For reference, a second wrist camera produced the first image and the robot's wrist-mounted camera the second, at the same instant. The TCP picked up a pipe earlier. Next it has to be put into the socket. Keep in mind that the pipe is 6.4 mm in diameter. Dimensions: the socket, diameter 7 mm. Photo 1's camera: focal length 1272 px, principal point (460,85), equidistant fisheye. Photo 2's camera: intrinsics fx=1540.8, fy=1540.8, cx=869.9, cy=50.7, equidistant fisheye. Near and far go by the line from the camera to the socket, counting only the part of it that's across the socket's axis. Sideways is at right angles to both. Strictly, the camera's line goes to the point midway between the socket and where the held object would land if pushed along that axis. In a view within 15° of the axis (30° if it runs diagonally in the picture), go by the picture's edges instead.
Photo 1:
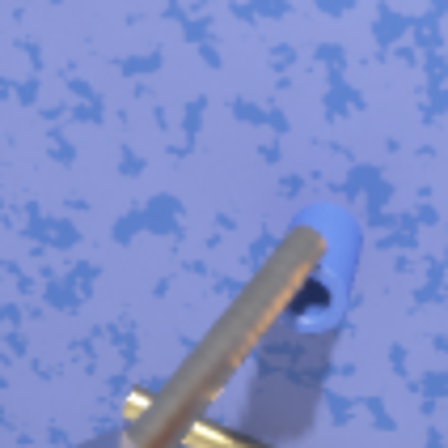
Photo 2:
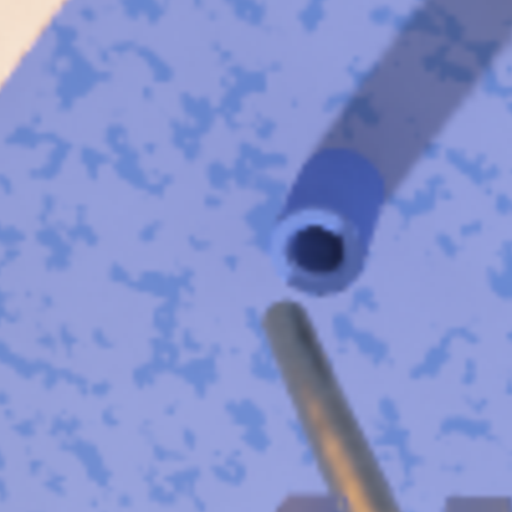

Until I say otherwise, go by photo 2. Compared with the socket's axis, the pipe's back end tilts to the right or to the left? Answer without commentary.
right

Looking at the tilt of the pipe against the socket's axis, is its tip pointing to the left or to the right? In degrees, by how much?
left, 18°

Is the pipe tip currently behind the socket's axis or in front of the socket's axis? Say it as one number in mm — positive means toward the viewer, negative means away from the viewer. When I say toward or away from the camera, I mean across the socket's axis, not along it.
-10.6

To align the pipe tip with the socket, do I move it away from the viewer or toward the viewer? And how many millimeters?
toward, 10.6 mm

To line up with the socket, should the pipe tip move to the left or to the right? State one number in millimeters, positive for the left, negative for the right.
-0.5

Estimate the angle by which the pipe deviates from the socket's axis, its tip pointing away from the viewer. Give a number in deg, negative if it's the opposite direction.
10

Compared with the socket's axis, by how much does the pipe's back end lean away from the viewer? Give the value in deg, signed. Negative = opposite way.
-10

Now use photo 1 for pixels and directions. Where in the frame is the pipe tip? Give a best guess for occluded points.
(308,242)

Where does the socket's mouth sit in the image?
(306,299)

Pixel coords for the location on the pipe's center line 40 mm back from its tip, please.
(168,418)

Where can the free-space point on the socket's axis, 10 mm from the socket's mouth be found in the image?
(296,334)

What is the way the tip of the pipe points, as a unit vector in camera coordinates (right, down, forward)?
[0.36, -0.47, 0.81]

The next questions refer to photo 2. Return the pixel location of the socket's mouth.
(316,252)

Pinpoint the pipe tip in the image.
(285,322)

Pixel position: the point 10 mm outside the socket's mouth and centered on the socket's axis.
(303,287)

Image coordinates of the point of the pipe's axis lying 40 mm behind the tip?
(353,477)

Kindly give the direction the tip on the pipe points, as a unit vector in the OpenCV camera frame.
[-0.50, -0.27, 0.82]

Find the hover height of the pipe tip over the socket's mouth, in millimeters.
1.3 mm

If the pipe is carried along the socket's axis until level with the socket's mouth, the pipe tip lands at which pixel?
(287,317)

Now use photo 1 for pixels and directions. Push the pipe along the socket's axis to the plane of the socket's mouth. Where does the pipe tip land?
(309,238)

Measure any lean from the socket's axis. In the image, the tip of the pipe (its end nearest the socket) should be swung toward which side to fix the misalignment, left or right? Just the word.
left

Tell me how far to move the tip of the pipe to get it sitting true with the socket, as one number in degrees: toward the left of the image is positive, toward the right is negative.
15°
